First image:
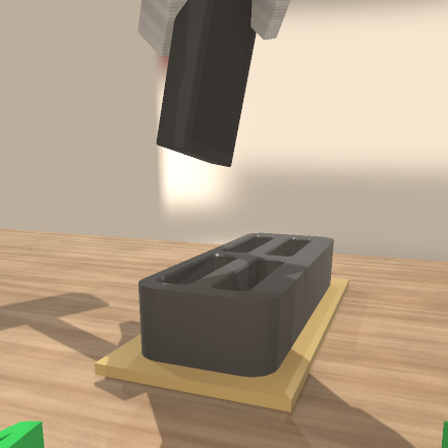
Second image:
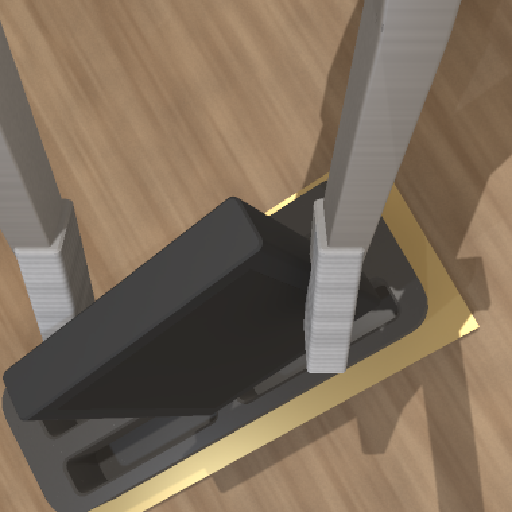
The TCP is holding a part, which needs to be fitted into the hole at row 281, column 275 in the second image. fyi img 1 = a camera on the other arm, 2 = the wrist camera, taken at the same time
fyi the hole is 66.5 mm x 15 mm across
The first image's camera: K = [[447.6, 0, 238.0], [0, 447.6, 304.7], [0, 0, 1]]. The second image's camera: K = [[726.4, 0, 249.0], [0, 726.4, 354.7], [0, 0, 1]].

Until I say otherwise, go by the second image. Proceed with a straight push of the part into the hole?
No. Swing the part's back end 10 deg right and 4 deg toward the bottom of the picture, pivoting on its leading end. Roll it 2 deg clockwise, as seen from its back end. Move the part 13.8 mm left and 23.2 mm toward the top of the picture. Then guide it straight in.
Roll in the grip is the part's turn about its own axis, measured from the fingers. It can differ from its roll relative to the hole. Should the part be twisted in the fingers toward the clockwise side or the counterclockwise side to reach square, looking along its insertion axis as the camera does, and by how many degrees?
the clockwise side, 30 degrees
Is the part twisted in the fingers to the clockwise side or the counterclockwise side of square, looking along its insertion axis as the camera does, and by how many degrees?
the counterclockwise side, 30 degrees
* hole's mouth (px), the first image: [253, 271]
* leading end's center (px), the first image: [198, 157]
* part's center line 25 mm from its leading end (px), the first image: [208, 98]
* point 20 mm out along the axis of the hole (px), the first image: [254, 228]
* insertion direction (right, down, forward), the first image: [-0.02, 0.95, 0.30]
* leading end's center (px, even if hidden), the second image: [281, 345]
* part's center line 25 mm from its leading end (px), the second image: [245, 339]
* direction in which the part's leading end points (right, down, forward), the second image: [0.42, 0.06, 0.90]
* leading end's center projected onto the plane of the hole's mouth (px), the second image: [312, 345]
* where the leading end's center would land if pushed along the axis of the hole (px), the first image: [199, 266]
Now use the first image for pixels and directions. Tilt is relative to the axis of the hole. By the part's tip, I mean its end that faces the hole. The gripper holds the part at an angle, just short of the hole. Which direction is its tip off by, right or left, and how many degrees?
Left, 10 degrees
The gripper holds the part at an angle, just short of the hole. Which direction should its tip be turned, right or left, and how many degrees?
Right, 10 degrees
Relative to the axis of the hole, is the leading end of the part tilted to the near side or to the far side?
near side
